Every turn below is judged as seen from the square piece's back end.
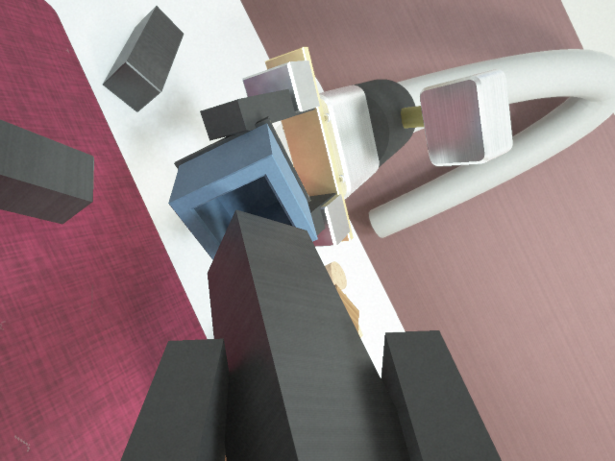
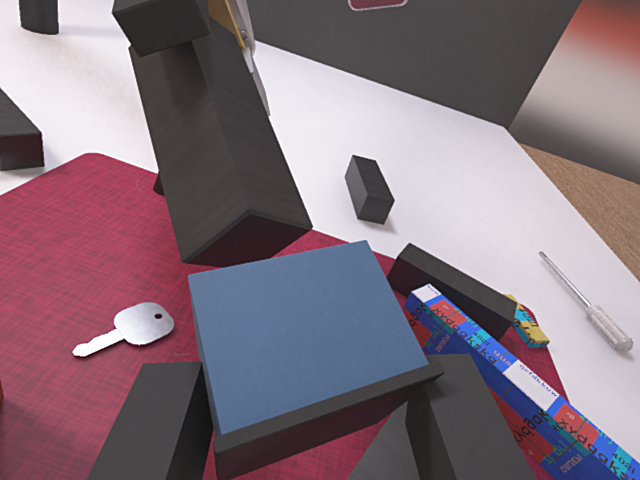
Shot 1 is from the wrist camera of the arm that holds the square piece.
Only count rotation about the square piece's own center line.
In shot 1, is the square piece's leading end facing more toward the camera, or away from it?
Away
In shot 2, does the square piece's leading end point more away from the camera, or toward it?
Toward
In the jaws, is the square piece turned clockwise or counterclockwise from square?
Clockwise
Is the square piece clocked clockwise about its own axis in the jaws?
Yes
